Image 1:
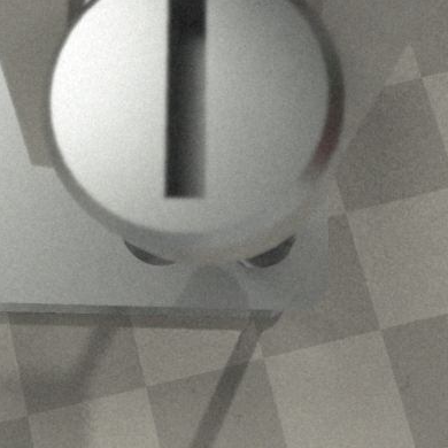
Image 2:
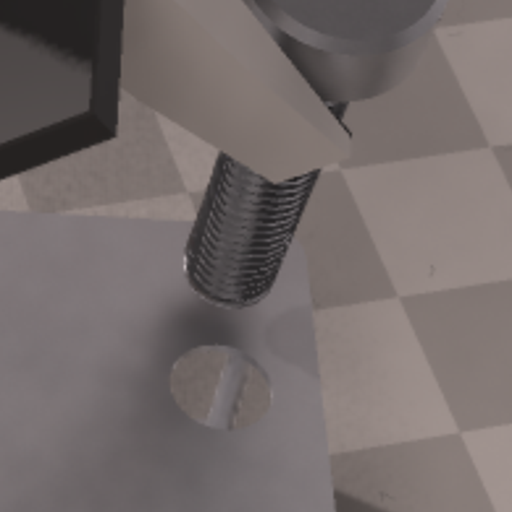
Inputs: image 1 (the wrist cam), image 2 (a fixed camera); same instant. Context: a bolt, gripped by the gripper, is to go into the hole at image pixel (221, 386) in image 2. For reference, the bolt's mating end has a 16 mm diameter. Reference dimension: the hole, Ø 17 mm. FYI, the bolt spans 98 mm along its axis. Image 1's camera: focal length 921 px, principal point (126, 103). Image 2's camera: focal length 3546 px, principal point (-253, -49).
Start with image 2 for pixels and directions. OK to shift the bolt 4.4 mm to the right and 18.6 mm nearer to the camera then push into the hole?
No. Swing the bolt's upper end 2.4° to the left and 10.0° further from the camera, pivoting on its bottom. Then make that move, and slide it straight in.
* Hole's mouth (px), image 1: (160, 224)
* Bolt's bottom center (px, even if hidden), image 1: (257, 228)
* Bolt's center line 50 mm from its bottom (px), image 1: (233, 182)
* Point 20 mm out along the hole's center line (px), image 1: (161, 210)
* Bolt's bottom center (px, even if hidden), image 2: (228, 267)
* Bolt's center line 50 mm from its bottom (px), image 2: (285, 121)
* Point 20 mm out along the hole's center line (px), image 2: (242, 314)
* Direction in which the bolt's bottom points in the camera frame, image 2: [-0.06, 0.53, 0.85]
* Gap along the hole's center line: 7.3 mm
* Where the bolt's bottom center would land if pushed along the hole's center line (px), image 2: (220, 294)
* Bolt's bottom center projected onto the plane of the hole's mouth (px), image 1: (253, 233)
